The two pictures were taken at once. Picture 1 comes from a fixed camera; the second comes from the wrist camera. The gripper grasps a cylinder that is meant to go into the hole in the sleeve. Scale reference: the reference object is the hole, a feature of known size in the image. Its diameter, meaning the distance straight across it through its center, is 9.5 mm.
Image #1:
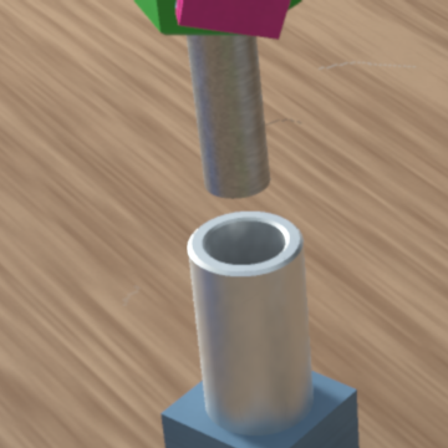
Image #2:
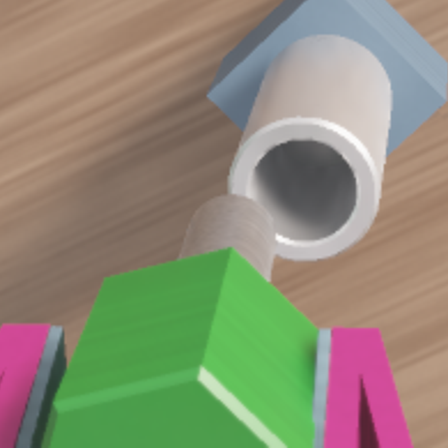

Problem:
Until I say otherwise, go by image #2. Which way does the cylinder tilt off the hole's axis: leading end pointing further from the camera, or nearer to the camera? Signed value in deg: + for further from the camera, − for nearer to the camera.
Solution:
1
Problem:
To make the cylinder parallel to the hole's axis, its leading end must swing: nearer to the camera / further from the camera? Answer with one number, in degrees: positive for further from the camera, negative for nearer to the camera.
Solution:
-1
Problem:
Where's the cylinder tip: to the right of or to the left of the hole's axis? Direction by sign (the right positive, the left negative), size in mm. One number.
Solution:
-4.7
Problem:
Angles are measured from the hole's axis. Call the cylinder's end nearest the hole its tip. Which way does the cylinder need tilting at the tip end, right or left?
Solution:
Right
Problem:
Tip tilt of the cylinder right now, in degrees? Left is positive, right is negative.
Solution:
+2°
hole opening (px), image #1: (245, 240)
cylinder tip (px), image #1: (237, 181)
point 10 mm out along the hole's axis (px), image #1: (239, 166)
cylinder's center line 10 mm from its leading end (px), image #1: (228, 100)
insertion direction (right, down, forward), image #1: [0.01, 0.77, 0.64]
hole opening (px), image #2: (303, 192)
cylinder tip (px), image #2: (232, 237)
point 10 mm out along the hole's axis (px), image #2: (291, 241)
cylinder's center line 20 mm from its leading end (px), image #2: (201, 356)
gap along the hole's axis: 10.9 mm
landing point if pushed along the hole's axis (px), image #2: (249, 184)
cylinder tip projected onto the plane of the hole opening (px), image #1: (244, 263)
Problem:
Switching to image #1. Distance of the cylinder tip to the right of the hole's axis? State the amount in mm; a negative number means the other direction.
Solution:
-0.3
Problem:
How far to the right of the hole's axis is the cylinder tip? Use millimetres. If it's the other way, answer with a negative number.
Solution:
-0.3
